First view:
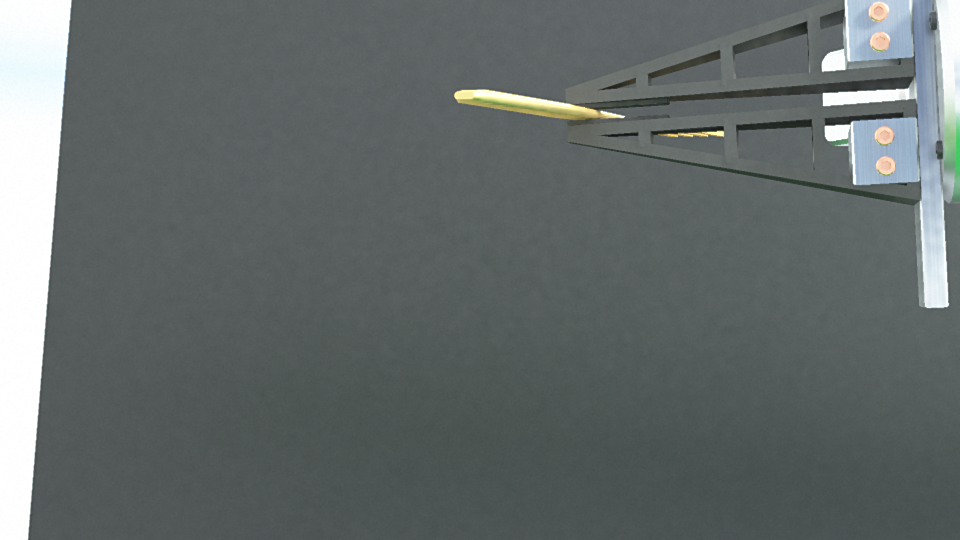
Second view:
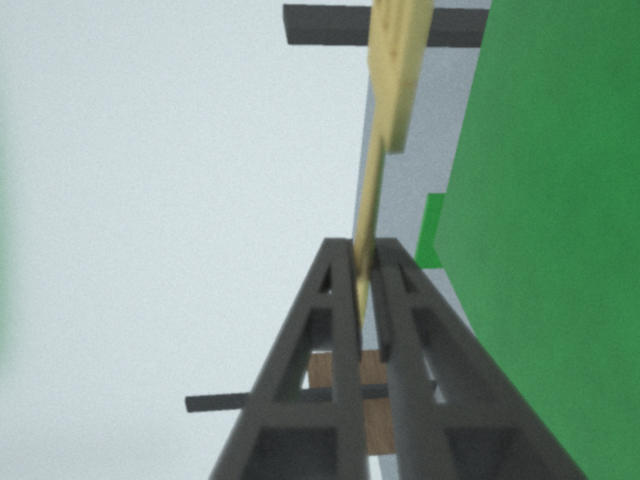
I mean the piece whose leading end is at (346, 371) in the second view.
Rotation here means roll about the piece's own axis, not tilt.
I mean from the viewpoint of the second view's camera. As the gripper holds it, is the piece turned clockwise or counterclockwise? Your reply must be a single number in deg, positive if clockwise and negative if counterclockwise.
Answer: -4.5
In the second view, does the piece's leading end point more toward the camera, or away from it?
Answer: Away
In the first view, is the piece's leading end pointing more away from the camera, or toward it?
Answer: Toward
